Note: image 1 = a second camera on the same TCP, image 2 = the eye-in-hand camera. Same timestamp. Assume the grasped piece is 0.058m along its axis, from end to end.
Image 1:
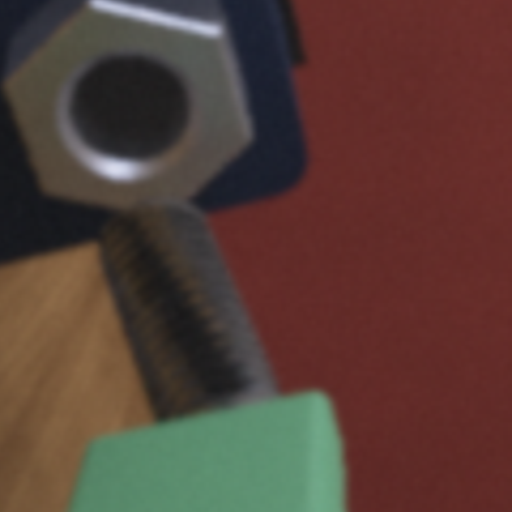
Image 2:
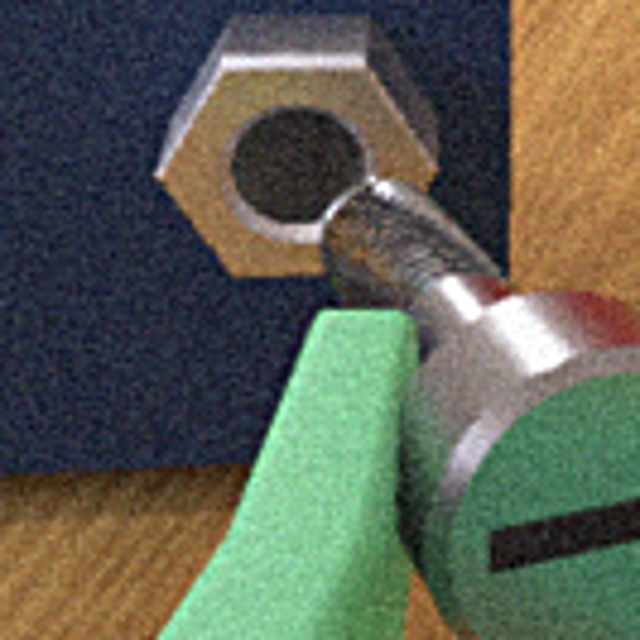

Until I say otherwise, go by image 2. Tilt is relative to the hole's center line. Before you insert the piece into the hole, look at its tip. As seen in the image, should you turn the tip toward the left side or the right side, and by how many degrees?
The right side, 14 degrees
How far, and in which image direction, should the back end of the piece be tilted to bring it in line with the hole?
14° to the left
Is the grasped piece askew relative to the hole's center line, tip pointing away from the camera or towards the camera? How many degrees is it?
13° away
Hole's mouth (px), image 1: (129, 115)
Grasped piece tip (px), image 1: (152, 238)
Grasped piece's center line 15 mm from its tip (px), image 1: (192, 341)
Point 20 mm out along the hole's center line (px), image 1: (127, 208)
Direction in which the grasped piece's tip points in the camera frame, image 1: [-0.35, -0.65, 0.67]
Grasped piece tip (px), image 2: (379, 236)
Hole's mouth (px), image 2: (298, 174)
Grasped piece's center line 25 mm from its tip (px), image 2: (456, 334)
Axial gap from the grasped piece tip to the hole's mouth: 12.6 mm
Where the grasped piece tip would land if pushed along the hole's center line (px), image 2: (382, 172)
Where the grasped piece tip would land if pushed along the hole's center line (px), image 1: (151, 179)
